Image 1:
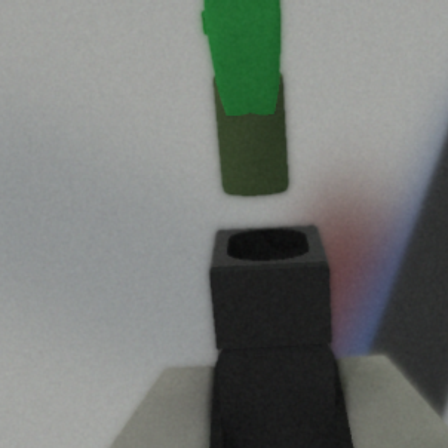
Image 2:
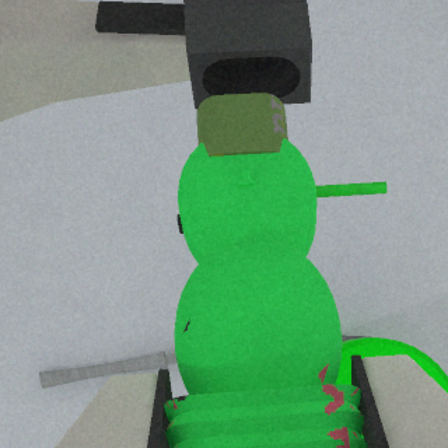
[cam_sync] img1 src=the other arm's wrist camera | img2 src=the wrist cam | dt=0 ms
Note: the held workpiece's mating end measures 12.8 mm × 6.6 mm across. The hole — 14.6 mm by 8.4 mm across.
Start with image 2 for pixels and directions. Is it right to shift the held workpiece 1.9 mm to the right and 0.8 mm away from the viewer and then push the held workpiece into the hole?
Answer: Yes. It's already straight, so go ahead.
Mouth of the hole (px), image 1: [267, 243]
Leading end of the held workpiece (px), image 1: [255, 185]
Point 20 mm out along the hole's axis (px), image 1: [253, 34]
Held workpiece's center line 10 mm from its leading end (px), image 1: [248, 78]
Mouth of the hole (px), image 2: [251, 79]
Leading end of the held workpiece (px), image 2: [240, 109]
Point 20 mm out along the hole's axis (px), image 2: [261, 191]
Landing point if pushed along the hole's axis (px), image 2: [238, 76]
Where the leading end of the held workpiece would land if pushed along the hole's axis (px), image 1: [260, 248]
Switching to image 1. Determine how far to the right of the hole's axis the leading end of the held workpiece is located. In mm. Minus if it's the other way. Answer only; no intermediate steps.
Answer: -0.8
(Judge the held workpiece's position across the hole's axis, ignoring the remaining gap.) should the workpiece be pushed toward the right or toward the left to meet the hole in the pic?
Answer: toward the right
